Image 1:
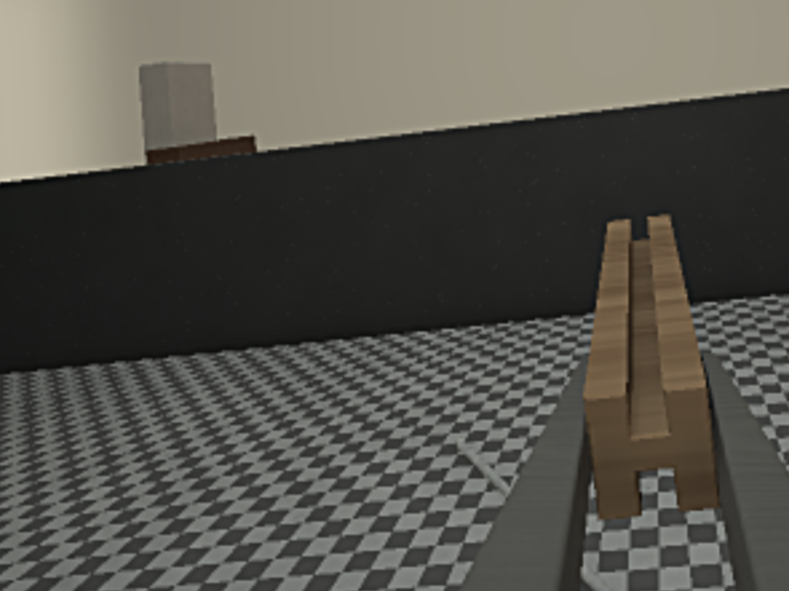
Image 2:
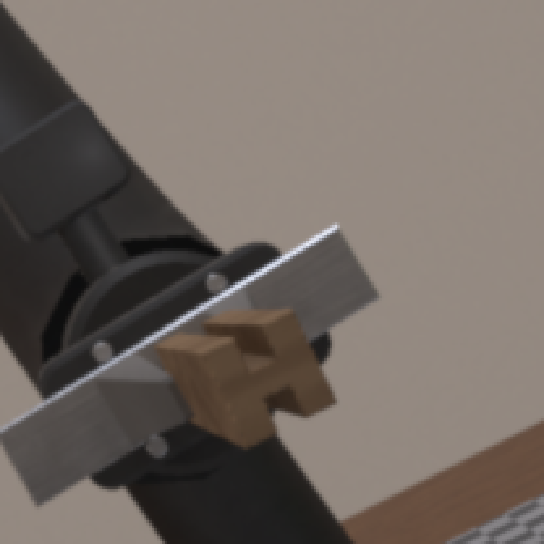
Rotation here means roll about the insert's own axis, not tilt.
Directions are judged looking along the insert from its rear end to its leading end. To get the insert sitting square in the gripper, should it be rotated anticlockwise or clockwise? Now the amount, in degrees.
Clockwise, 5°
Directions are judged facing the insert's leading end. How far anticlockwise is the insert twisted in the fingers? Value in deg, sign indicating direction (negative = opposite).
-5
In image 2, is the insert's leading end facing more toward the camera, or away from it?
Toward
